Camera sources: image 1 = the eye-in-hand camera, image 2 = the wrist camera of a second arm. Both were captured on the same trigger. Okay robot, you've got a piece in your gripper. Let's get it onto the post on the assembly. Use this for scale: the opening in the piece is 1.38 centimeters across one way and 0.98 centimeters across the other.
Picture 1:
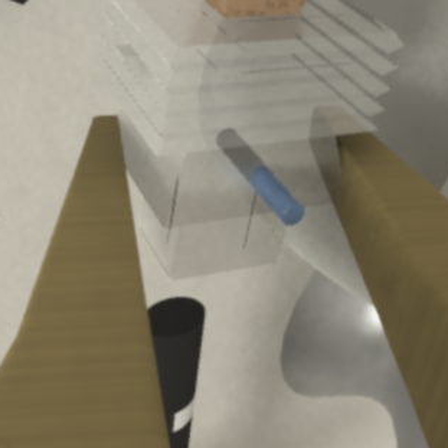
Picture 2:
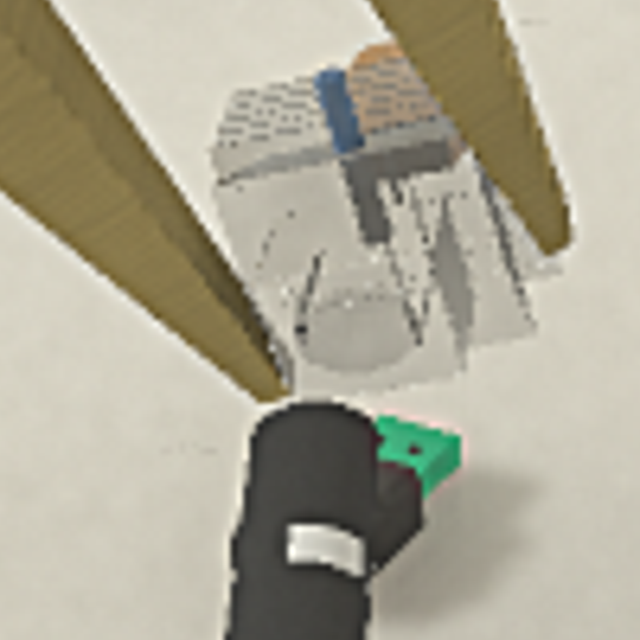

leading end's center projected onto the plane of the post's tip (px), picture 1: (197, 315)
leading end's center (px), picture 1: (206, 243)
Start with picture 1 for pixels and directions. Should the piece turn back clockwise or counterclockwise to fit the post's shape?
counterclockwise
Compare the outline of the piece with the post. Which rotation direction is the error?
Clockwise
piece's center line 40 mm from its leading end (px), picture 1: (248, 18)
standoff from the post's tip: 17 mm
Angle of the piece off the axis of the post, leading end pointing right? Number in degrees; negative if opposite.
-3.1
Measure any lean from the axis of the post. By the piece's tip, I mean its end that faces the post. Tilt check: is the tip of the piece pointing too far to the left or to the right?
left
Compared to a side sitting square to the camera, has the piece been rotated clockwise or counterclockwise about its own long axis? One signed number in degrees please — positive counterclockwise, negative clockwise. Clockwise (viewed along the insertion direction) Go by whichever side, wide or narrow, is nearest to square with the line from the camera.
31.5
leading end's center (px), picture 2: (359, 332)
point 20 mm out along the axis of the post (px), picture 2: (325, 336)
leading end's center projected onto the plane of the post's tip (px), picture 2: (352, 419)
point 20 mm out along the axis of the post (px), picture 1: (181, 229)
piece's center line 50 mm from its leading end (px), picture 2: (405, 121)
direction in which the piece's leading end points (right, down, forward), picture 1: [-0.08, 0.84, 0.53]
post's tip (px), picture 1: (173, 316)
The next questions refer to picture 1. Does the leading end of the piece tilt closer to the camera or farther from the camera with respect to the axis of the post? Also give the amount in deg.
closer, 2.9 degrees
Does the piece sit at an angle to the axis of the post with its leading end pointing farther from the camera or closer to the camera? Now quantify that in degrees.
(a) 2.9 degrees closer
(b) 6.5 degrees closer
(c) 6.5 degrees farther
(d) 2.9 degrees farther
a
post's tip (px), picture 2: (315, 438)
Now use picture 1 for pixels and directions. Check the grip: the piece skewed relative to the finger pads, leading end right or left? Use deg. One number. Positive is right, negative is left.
-5.6
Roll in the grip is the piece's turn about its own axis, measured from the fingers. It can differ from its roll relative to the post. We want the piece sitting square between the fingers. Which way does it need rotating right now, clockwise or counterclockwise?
It needs rotating clockwise, by 15.5°.
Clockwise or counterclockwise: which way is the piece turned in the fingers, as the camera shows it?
counterclockwise
